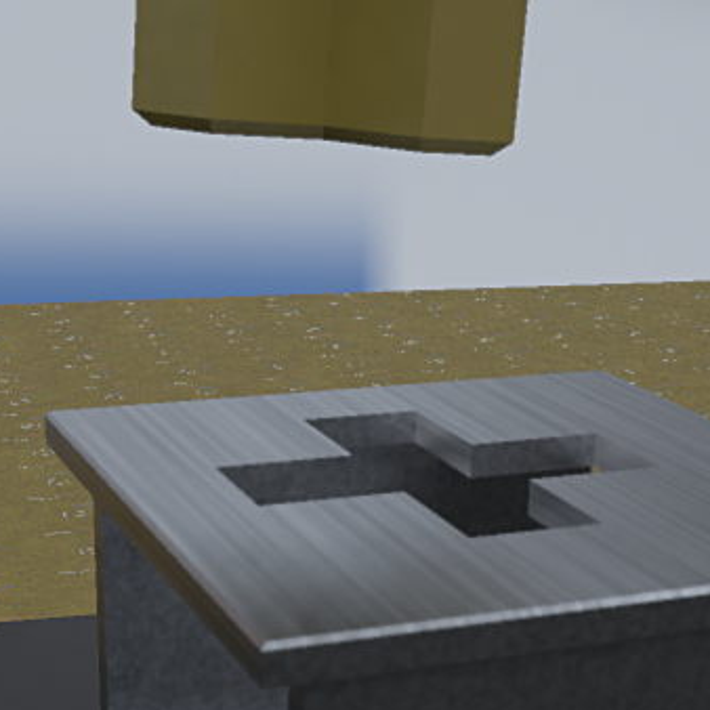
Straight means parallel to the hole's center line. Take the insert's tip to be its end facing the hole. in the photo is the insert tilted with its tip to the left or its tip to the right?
left
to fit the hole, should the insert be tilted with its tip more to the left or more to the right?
right
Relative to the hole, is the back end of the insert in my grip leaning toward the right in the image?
Yes
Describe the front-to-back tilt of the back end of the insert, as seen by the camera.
Leaning away from the camera
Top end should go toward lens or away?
toward
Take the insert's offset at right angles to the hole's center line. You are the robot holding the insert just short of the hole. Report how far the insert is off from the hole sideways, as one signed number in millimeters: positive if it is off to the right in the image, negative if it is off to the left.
-9.8 mm
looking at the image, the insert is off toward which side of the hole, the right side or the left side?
the left side
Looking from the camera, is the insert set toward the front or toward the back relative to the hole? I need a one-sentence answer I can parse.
It is set toward the back.
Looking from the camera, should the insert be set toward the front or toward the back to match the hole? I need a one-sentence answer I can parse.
It should be set toward the front.
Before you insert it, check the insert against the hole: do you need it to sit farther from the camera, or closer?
Closer
